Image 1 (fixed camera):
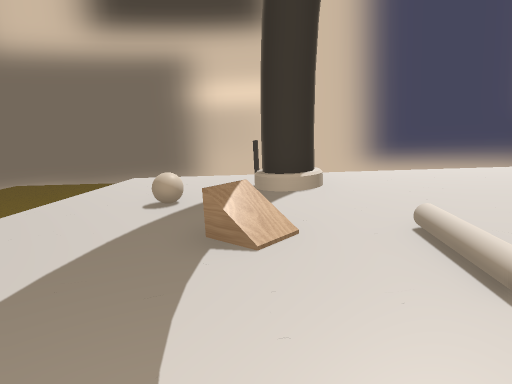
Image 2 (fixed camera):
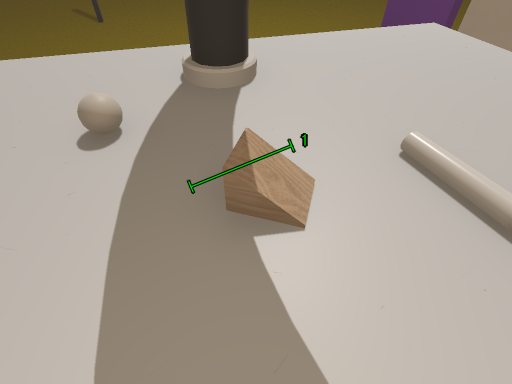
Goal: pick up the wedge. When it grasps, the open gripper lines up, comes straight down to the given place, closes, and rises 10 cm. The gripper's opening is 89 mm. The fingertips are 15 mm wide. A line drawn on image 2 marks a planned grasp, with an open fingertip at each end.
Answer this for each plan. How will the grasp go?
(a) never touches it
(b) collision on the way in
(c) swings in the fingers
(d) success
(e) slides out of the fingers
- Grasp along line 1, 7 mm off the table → e
